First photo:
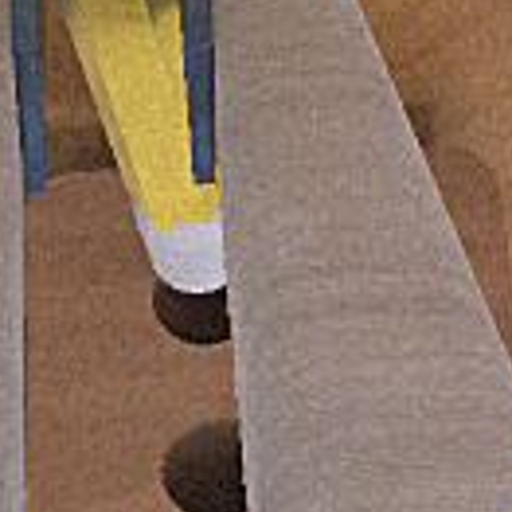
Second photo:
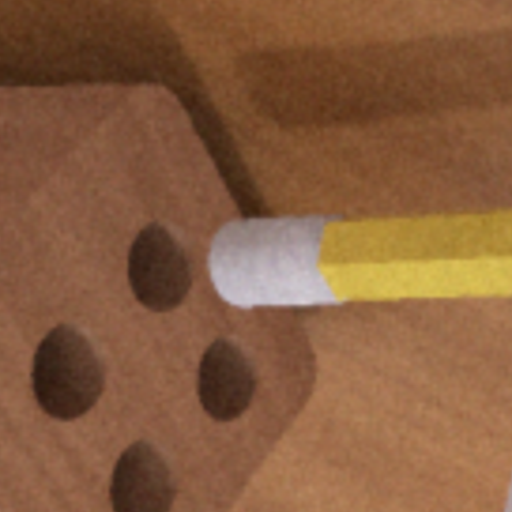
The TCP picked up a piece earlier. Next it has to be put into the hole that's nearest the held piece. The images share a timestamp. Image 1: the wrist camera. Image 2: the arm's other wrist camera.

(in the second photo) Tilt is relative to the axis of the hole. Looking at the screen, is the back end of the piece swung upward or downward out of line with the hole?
upward
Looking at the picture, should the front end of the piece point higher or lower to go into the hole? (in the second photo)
higher
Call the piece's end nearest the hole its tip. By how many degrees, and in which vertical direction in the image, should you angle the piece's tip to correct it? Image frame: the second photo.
3.3° up
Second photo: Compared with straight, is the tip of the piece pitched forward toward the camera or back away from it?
The tip is pitched back away from the camera.
